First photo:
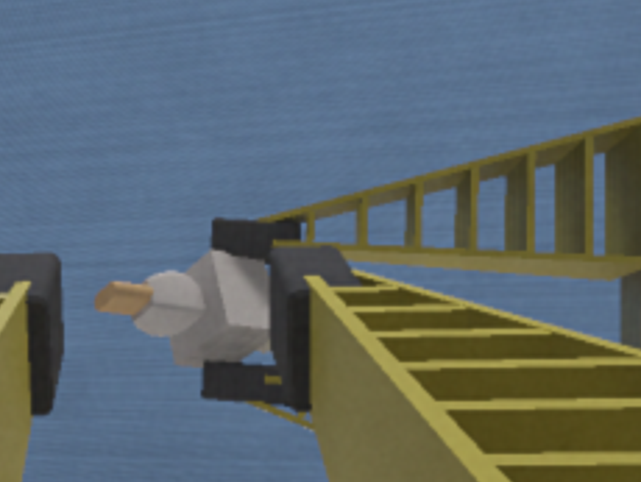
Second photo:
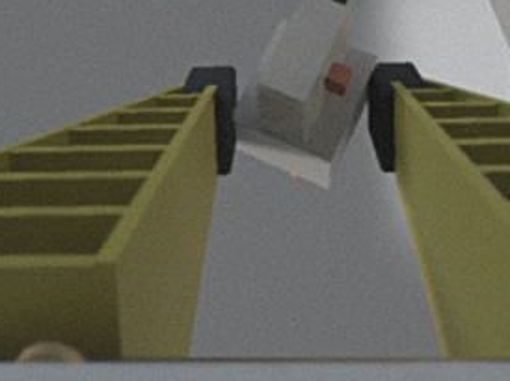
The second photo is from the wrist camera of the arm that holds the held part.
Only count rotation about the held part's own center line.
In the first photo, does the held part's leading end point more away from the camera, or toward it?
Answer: Toward

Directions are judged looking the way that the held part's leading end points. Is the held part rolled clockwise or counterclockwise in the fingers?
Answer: Clockwise

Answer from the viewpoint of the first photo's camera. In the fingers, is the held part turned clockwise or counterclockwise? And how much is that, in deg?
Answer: Counterclockwise, 26°
